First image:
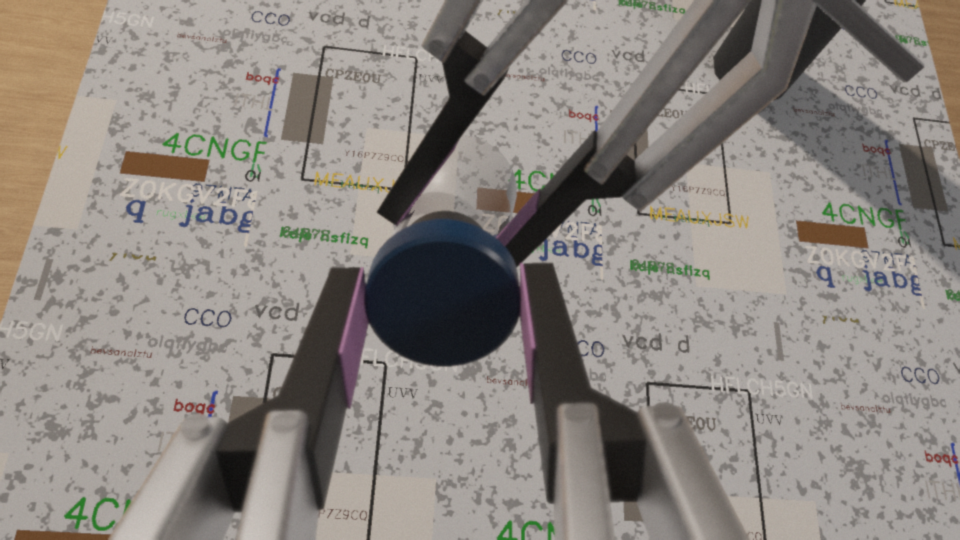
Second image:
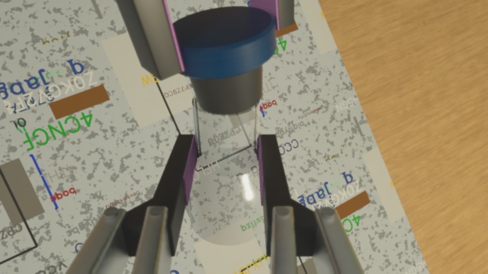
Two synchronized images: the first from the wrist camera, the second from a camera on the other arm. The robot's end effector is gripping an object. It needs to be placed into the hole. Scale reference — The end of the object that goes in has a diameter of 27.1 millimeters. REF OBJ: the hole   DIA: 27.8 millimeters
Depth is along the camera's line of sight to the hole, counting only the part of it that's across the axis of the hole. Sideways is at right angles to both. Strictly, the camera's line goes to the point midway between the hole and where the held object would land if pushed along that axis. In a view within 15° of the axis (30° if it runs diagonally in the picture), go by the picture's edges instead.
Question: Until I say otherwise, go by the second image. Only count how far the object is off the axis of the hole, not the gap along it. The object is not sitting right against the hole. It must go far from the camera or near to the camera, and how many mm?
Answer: Far from the camera, by 20.9 mm.
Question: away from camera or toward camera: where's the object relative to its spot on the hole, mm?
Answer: toward camera, 20.9 mm
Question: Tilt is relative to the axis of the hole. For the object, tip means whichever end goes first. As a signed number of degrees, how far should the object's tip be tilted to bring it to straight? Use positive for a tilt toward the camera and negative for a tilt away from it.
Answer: +5°
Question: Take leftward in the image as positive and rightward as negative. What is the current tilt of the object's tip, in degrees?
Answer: -7°
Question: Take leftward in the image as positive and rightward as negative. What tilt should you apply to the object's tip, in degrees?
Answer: 7°
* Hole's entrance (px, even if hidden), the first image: x=422, y=283
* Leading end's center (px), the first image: x=445, y=251
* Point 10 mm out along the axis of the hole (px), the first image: x=415, y=301
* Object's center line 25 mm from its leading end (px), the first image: x=443, y=300
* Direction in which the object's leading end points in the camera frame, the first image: [-0.02, -0.51, 0.86]
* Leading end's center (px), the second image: x=230, y=96
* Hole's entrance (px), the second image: x=225, y=99
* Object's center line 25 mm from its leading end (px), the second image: x=219, y=33
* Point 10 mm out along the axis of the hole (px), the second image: x=225, y=78
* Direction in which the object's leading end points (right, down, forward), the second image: [0.12, 0.78, 0.62]
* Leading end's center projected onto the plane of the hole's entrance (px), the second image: x=230, y=123
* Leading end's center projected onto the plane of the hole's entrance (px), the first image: x=453, y=231
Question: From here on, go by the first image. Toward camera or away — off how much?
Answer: 20.8 mm toward the camera.
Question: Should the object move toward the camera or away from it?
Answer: away
